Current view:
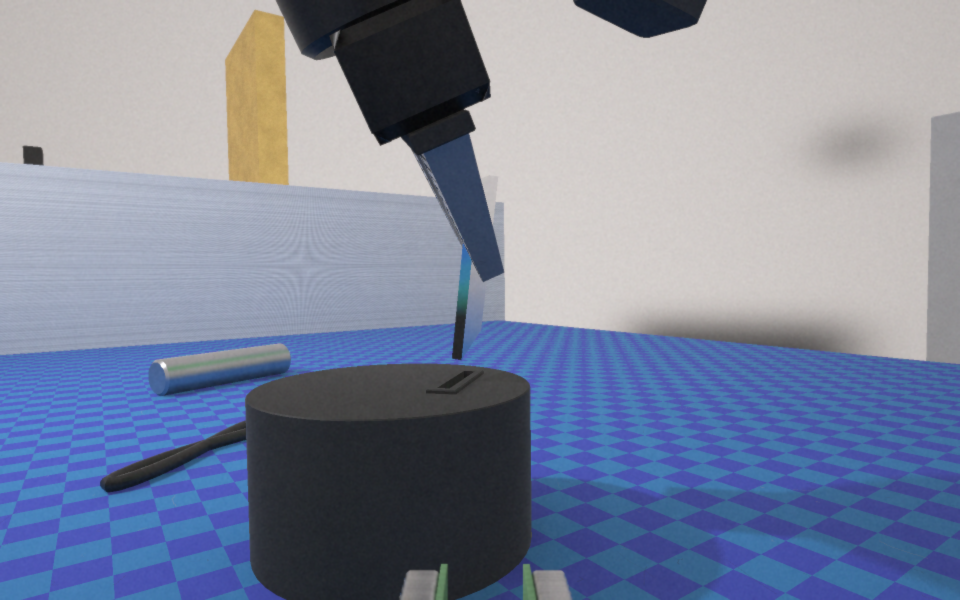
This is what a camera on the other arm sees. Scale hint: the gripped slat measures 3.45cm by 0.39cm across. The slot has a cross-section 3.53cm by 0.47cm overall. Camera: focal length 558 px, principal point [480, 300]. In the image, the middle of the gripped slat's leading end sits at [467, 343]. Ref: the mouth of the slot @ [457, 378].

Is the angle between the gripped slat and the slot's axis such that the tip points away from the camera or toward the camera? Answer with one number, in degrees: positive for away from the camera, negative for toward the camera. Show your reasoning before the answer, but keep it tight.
If it were straight, the gripped slat would be seen about 83° from end-on
It's seen about 67° from end-on
Its back end leans 83 - 67 = 16° toward the camera, so its tip points away from the camera
So: 16
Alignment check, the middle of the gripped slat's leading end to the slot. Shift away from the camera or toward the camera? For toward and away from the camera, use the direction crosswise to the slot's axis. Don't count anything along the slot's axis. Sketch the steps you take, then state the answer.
Tip at [467, 343], slot at [457, 378]
Gap along the axis ≈ 11.1 mm
Pushed straight in, it lands at [467, 370]
Its miss has a component of 8.4 px away from the camera
Scale that way ≈ 0.44 px/mm
Offset = 8.4 / 0.44 = 19.1 mm
So: toward
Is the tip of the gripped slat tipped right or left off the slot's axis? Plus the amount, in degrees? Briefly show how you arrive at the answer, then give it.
Tip at [467, 343]
50 mm back along its center line: [479, 224]
If it were straight, that would be at [465, 221]
The difference has a component of 13.5 px right
At about 2.52 px/mm, that's 13.5 / 2.52 = 5.4 mm
Its back end leans asin(5.4 / 50) = 6° that way, so its tip points left
So: left, 6°
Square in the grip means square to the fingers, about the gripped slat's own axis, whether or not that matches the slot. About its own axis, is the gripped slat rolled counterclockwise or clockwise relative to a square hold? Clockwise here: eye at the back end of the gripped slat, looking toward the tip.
clockwise
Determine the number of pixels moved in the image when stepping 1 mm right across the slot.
2.6
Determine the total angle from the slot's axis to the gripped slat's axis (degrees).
17°
